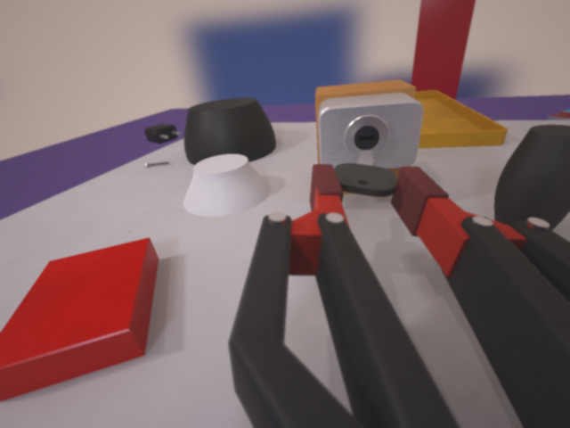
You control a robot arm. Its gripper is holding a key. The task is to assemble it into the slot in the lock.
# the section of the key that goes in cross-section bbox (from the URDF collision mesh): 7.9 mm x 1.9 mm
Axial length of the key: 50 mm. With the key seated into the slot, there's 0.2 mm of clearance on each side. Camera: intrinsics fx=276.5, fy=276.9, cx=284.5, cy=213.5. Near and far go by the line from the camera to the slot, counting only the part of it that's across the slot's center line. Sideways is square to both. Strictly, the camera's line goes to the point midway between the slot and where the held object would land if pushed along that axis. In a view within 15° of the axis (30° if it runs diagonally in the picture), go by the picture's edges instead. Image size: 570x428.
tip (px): [368, 151]
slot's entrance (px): [366, 138]
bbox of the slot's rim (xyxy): [358, 135, 374, 140]
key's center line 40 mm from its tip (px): [363, 181]
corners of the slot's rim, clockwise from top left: [358, 136], [374, 135], [374, 139], [358, 140]
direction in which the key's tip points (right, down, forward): [0.30, -0.48, 0.82]
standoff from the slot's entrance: 12.2 mm
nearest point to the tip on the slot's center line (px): [369, 144]
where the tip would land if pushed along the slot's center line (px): [365, 144]
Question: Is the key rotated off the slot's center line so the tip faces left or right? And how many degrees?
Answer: right, 9°
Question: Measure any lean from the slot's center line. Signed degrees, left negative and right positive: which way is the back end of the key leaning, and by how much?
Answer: -9°
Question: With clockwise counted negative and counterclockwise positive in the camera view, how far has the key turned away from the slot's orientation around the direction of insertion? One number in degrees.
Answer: -7°
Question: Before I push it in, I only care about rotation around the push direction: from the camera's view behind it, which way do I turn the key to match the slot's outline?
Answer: Counterclockwise
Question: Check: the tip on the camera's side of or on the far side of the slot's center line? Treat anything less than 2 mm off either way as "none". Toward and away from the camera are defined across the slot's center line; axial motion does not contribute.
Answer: far side
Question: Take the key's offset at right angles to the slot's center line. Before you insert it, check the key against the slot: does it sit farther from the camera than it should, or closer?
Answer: Farther
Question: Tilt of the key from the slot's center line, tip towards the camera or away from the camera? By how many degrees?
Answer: away, 6°
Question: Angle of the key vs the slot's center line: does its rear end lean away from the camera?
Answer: no
